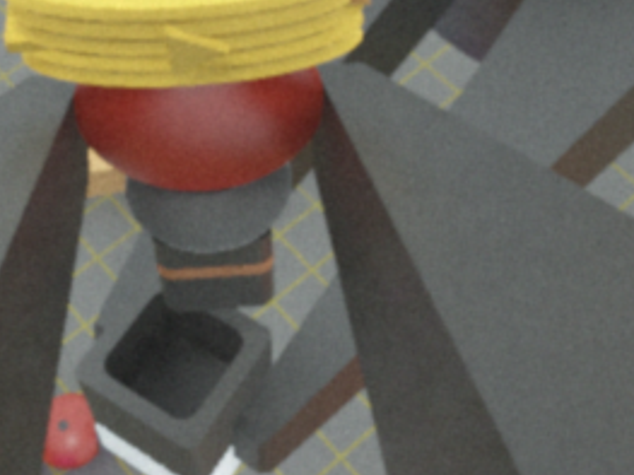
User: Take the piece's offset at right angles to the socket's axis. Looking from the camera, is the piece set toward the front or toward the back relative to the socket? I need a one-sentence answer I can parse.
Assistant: It is set toward the back.

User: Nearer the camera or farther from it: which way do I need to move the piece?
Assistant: Nearer the camera.

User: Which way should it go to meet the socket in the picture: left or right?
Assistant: Left

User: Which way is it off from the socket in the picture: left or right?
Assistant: Right
